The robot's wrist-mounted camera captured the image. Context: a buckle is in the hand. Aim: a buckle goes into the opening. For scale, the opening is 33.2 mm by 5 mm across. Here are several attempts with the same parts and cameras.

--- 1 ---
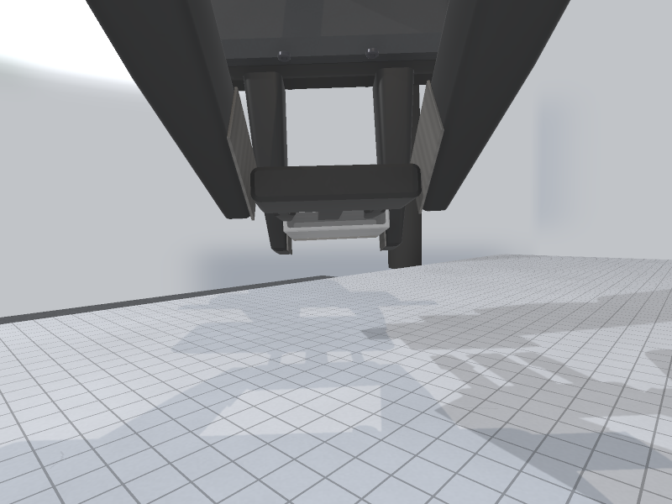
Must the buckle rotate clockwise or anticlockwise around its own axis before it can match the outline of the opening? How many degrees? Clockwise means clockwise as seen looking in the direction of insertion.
0°

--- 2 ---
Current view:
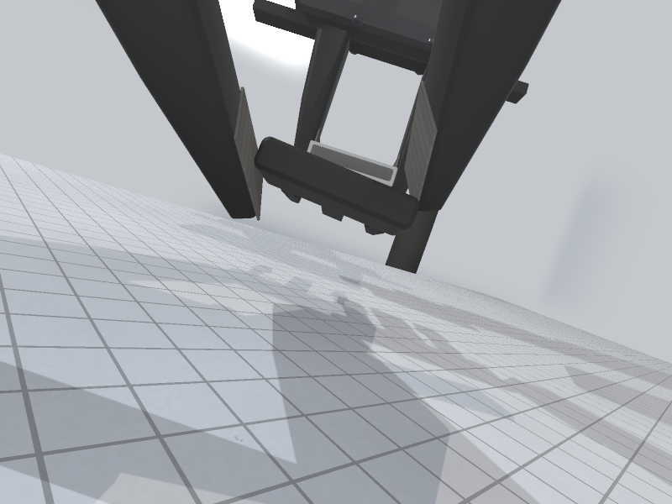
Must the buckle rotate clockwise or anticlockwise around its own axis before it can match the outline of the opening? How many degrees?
5° anticlockwise
